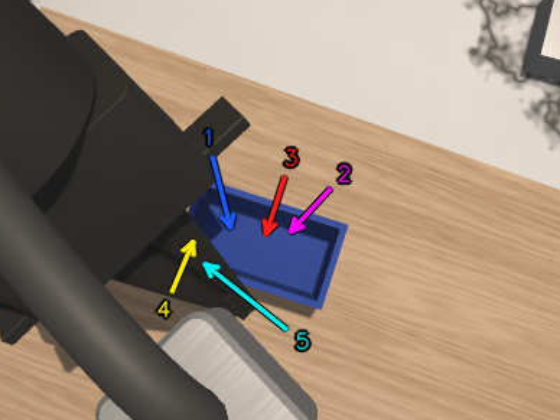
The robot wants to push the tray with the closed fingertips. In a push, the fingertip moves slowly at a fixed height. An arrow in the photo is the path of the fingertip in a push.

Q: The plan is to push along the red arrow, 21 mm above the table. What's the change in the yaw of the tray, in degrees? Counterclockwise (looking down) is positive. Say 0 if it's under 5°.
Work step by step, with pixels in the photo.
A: The push goes from (284, 177) to (266, 233).
In the photo, it goes mostly down.
The center of mass is at (263, 242).
The push's line passes through the center of mass.
Pushing down, through the center of mass, slides it with almost no turn.
Answer: 0
